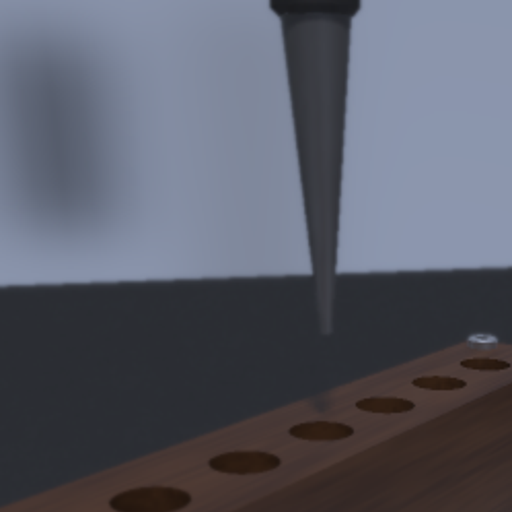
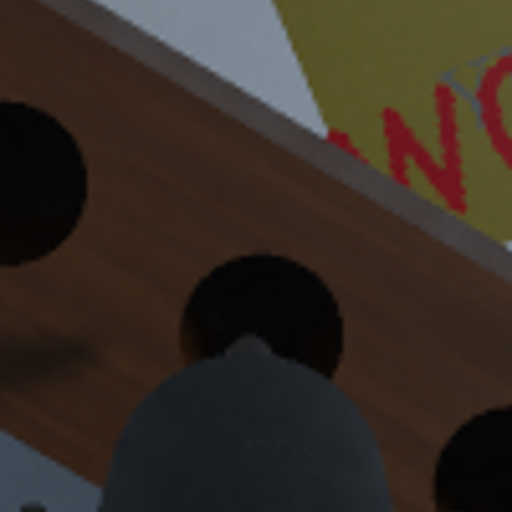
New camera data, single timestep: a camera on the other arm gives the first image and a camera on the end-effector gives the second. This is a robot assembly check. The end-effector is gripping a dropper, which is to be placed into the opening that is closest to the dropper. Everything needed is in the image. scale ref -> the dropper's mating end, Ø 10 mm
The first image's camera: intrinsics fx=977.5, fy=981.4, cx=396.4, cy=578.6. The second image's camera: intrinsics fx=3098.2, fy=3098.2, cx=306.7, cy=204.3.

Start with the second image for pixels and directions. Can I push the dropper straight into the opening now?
Not yet. Move the dropper 1 mm right and 1 mm down in the image. Then slide it straight in.

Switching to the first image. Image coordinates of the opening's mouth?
(321, 430)

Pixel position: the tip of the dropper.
(326, 332)

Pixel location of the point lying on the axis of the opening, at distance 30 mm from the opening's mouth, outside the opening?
(319, 237)

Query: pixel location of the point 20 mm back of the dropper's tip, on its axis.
(321, 196)

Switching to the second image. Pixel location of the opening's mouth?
(261, 336)

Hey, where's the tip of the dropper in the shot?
(250, 351)

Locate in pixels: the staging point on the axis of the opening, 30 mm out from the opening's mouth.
(267, 397)

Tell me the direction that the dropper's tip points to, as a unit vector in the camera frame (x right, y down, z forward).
[-0.02, -0.10, 1.00]

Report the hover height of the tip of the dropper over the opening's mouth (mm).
16

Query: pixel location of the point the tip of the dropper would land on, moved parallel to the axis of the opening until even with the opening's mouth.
(248, 323)

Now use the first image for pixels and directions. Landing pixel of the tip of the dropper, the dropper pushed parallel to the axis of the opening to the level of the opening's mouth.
(327, 429)
